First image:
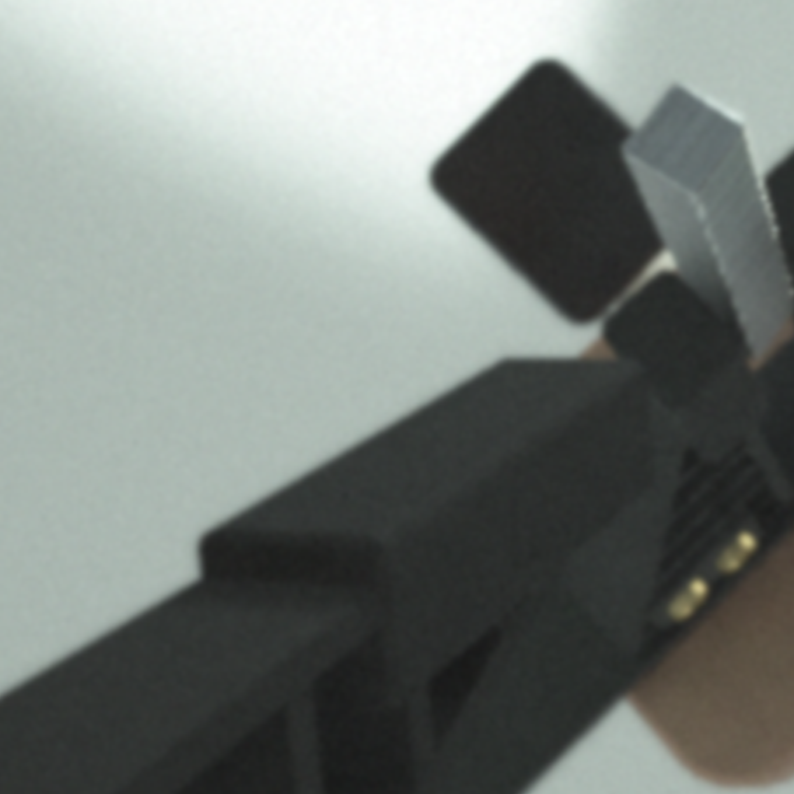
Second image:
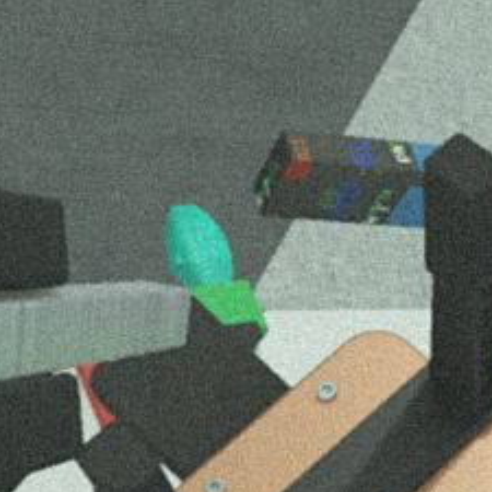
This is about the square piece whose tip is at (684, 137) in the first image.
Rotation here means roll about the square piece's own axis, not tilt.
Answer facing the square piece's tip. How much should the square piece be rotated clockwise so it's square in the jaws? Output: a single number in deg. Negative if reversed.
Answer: 12.8
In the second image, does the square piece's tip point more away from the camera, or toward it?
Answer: away
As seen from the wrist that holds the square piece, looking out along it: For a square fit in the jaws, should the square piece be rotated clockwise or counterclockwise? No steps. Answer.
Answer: counterclockwise
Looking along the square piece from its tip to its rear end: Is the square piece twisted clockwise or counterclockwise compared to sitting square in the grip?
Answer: counterclockwise
